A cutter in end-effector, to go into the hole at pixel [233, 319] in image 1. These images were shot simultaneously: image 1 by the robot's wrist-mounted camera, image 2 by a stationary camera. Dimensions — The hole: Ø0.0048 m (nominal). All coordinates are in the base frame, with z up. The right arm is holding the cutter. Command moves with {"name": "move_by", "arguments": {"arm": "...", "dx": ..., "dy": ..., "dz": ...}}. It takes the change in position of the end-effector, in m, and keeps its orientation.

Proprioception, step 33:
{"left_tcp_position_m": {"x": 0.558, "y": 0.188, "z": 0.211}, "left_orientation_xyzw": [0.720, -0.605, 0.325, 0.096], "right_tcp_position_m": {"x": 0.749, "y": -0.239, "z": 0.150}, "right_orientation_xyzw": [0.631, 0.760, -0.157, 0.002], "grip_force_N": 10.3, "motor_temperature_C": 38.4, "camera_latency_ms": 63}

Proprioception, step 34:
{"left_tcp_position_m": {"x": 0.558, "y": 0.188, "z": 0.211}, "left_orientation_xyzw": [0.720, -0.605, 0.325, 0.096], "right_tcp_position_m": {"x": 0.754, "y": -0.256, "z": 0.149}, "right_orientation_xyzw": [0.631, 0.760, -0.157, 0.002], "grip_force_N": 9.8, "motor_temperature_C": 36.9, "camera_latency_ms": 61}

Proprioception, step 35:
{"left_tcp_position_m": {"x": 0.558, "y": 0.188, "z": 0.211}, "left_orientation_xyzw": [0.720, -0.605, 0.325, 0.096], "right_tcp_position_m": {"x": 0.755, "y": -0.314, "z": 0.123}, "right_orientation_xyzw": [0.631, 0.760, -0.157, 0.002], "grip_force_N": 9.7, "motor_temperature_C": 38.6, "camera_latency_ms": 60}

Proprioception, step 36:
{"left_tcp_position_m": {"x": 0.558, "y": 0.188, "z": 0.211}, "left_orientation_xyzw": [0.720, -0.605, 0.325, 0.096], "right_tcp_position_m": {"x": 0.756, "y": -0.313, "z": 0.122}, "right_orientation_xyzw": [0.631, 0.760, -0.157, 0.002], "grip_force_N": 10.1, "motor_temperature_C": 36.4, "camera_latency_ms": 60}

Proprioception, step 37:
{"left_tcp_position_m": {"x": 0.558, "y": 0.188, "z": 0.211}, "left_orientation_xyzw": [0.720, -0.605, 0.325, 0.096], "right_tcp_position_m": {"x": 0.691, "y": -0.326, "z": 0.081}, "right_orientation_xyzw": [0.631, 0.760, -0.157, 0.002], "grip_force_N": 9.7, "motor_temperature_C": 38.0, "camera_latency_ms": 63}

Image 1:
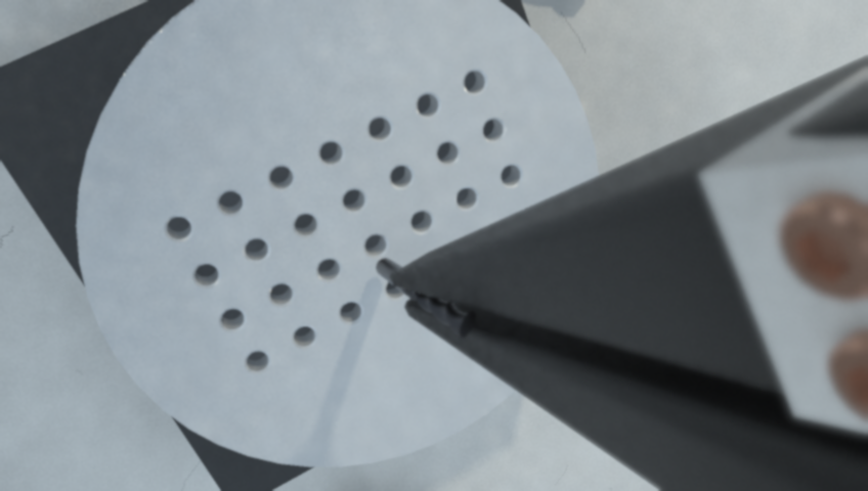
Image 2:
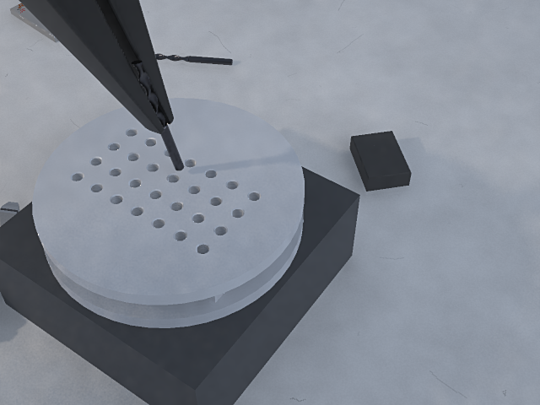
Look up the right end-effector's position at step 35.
{"x": 0.755, "y": -0.314, "z": 0.123}
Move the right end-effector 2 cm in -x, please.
{"name": "move_by", "arguments": {"arm": "right", "dx": -0.020, "dy": 0.000, "dz": 0.000}}
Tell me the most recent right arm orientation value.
[0.631, 0.760, -0.157, 0.002]
